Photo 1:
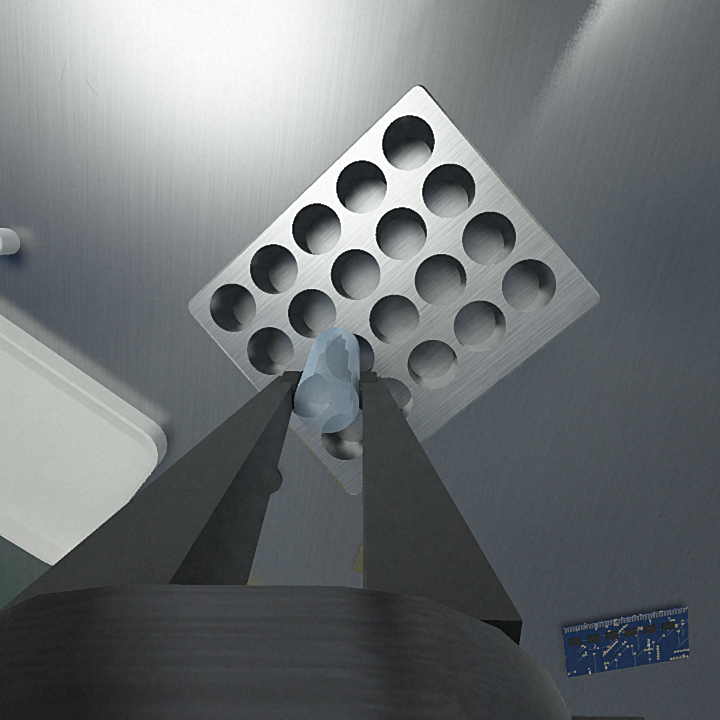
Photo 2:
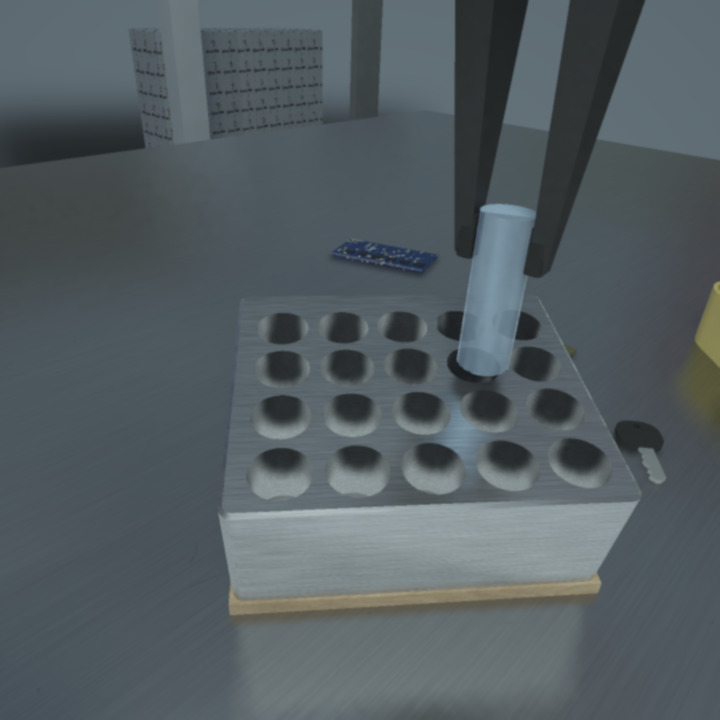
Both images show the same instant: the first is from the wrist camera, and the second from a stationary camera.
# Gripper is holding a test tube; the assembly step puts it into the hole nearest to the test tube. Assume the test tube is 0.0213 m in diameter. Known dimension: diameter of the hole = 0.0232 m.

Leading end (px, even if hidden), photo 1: (336, 349)
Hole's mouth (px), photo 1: (350, 357)
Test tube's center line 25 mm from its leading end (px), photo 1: (333, 366)
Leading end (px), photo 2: (482, 364)
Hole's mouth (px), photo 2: (473, 364)
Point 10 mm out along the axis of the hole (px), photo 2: (477, 346)
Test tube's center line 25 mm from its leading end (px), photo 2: (492, 309)
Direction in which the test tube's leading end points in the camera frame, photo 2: [-0.06, 0.87, 0.49]
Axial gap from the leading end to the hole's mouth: 0.007 m
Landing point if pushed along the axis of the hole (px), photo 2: (479, 375)
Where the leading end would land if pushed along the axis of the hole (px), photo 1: (338, 347)

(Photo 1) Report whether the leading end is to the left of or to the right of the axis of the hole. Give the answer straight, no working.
Left

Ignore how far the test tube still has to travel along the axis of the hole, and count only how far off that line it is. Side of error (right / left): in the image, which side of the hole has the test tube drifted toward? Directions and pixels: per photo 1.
Left

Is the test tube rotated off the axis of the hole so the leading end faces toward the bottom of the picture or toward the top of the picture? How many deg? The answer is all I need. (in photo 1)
10° up

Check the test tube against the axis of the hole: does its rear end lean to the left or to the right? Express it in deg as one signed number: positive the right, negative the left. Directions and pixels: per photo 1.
7

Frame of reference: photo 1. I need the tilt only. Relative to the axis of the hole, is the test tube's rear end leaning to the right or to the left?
Right

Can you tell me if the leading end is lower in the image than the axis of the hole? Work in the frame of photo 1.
No

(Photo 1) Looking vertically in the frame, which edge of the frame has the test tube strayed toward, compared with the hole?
The top edge

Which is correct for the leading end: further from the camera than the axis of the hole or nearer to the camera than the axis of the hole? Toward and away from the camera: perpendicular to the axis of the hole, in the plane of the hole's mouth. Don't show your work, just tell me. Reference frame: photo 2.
Nearer
